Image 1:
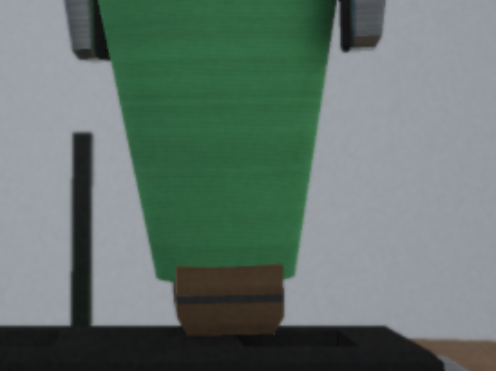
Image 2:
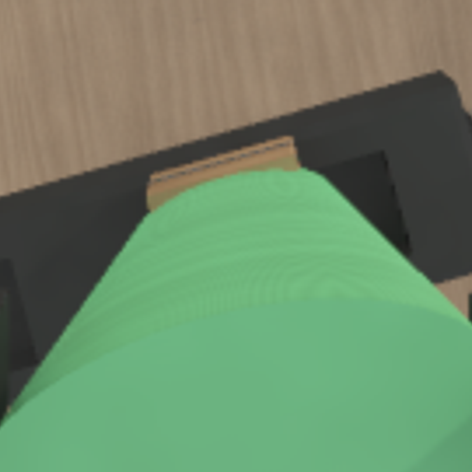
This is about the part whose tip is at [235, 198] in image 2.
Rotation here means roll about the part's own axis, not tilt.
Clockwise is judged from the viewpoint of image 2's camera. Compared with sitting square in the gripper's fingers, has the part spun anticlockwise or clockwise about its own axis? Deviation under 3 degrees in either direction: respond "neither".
Anticlockwise

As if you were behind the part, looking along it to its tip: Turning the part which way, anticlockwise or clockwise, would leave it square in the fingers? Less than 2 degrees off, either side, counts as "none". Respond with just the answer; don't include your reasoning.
Clockwise

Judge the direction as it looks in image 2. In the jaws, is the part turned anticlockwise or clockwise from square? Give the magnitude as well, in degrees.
Anticlockwise, 16 degrees
